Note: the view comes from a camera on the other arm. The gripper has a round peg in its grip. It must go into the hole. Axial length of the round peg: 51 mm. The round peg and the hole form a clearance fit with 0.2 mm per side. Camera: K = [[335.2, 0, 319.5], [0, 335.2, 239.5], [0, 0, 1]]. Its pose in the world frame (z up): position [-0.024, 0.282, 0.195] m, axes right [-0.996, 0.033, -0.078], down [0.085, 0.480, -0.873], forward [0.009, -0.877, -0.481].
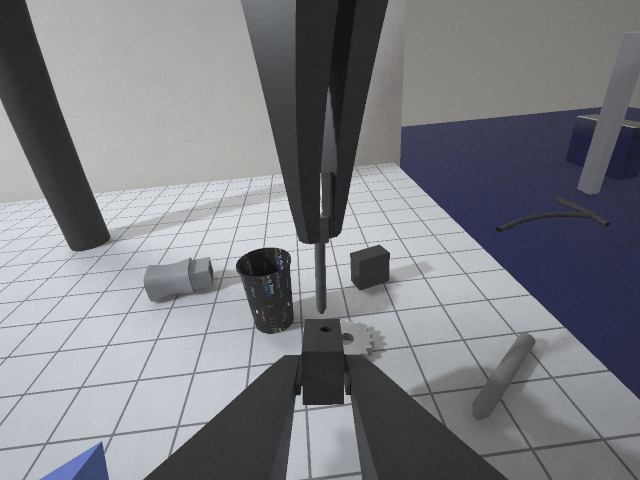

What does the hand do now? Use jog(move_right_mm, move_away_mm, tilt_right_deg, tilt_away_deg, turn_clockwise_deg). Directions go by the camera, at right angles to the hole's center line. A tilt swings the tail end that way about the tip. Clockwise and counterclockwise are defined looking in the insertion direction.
jog(2.5, -4.3, 1, -1, 0)

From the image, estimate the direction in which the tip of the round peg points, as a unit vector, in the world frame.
[0.06, 0.32, -0.95]

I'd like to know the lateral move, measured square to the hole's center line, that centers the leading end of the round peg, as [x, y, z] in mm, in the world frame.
[-2.4, 4.2, 1.2]

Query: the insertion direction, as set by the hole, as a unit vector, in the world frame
[0.07, 0.31, -0.95]

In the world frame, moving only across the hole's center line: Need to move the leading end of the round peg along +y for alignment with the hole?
yes
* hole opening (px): (326, 329)
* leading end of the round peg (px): (321, 313)
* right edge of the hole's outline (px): (332, 329)
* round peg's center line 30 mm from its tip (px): (320, 257)
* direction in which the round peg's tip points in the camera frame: [0.03, 0.98, 0.17]
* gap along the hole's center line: 6.9 mm
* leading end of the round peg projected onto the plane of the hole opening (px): (321, 325)
